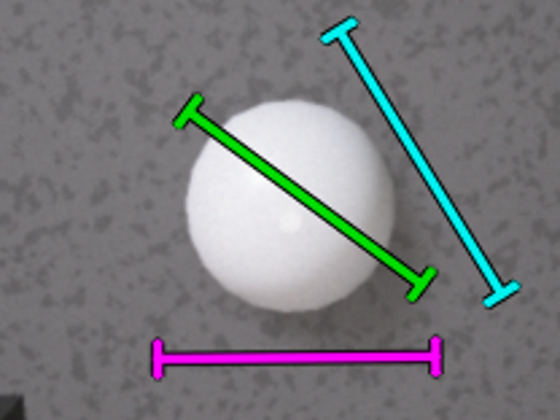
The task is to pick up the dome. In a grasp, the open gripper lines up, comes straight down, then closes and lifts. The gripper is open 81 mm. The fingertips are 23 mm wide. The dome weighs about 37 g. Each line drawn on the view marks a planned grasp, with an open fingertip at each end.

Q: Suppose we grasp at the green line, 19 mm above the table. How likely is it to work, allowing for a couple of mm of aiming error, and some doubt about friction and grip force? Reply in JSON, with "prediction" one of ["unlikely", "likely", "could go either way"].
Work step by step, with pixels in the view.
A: Open fingertips: (188, 111) and (421, 284)
Way in: clear.
The fingers overlap it by 12 mm from their tips.
They meet a corner or a slope.
That's too steep for friction to hold.
Answer: {"prediction": "unlikely"}
